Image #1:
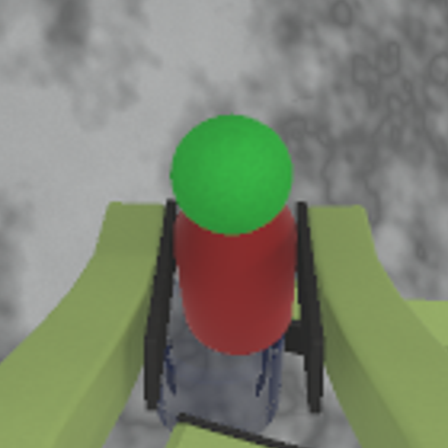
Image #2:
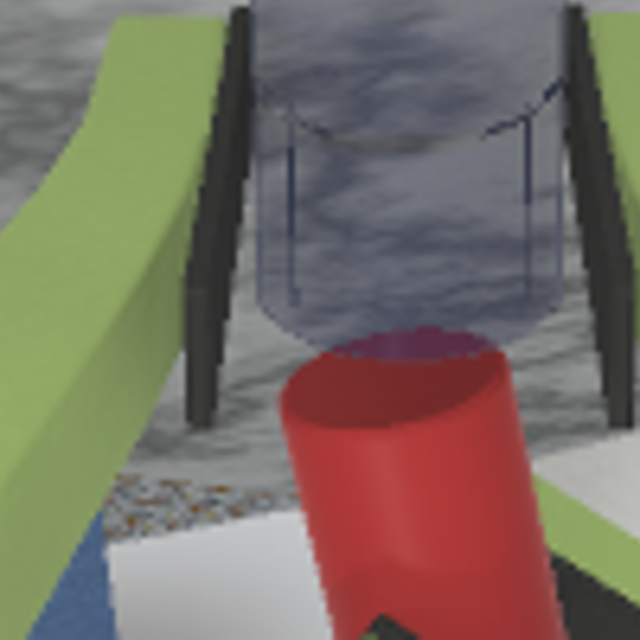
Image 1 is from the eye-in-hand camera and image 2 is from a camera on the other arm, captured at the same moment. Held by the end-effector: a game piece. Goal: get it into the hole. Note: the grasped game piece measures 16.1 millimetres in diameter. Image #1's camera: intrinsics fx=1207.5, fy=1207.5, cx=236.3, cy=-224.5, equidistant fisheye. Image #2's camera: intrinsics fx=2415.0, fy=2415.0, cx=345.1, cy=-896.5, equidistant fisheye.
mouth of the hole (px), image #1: (215, 324)
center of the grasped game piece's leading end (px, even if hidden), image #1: (238, 306)
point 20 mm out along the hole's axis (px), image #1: (215, 250)
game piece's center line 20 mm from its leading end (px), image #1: (235, 251)
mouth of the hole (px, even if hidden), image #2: (409, 294)
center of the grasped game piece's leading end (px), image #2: (391, 377)
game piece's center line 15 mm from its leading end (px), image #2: (431, 553)
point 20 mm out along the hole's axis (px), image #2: (411, 530)
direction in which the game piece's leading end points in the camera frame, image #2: [-0.19, -0.98, 0.06]
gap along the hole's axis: 5.0 mm
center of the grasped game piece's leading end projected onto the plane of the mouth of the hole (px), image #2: (391, 314)
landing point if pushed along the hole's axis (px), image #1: (238, 323)

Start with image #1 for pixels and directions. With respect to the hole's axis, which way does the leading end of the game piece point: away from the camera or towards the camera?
away

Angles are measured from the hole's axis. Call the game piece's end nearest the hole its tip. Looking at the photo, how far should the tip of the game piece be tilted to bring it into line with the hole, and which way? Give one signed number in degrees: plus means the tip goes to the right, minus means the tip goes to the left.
-1.7°

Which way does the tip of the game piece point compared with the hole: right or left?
Right

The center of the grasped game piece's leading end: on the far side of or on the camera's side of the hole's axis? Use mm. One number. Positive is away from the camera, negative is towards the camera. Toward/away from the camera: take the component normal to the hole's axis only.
+0.2
